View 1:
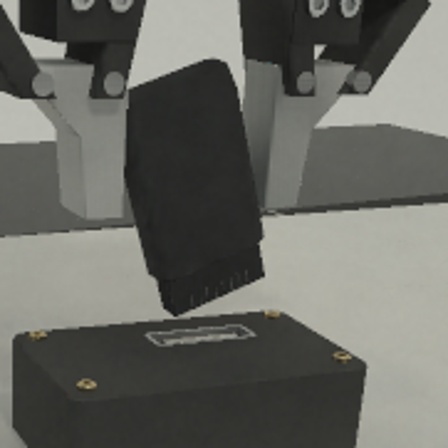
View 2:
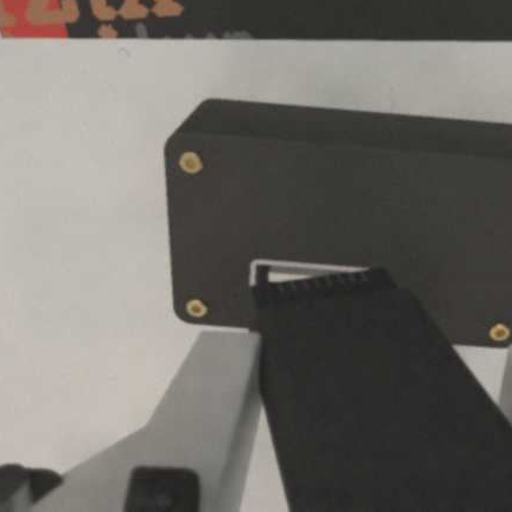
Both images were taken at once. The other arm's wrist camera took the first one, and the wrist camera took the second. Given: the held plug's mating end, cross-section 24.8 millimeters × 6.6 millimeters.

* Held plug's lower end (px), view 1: (214,292)
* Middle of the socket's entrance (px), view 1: (200,335)
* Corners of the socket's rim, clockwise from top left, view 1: (148,334), (239,326), (252,335), (159,344)
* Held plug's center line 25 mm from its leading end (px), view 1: (193,195)
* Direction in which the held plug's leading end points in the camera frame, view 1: [0.23, 0.81, 0.54]
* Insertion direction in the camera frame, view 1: [-0.05, 0.92, 0.39]
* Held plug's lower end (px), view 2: (319,290)
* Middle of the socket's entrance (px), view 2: (316,282)
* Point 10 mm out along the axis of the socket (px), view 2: (312,312)
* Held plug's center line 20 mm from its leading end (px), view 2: (353,360)
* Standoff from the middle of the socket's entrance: 13.2 mm
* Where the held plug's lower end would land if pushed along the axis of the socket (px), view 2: (323,253)
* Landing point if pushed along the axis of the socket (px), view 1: (210,345)
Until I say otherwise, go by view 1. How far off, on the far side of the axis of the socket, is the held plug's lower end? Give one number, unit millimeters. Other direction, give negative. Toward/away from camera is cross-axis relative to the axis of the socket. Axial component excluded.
-7.0
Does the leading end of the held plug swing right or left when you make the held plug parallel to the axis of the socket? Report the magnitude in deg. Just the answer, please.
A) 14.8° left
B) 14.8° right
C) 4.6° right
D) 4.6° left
A
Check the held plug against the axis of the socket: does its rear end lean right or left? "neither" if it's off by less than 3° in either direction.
Left
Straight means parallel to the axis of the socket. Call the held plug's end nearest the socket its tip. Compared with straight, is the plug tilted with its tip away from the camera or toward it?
It's tilted with its tip away from the camera.
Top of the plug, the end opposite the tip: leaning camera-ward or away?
Camera-ward
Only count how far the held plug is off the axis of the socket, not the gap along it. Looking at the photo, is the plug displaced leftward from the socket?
No
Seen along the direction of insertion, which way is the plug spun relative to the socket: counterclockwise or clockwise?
It's spun counterclockwise.
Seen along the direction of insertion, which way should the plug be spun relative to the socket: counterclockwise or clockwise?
It should be spun clockwise.
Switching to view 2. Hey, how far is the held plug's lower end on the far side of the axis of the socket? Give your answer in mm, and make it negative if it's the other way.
-7.3
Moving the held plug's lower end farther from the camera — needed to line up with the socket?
Yes
